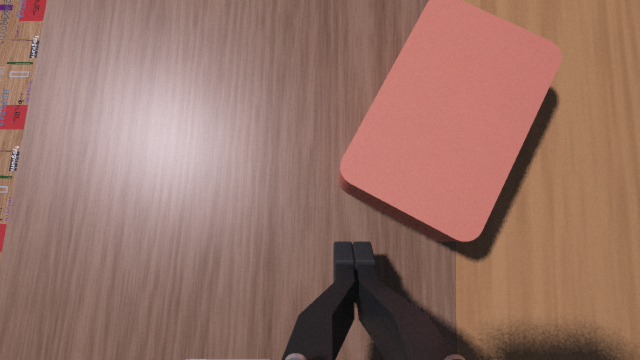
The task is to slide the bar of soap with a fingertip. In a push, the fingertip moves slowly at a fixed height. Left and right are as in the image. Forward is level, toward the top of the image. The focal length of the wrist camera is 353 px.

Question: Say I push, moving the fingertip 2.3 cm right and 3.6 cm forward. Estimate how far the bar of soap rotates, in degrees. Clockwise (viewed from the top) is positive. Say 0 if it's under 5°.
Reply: 0
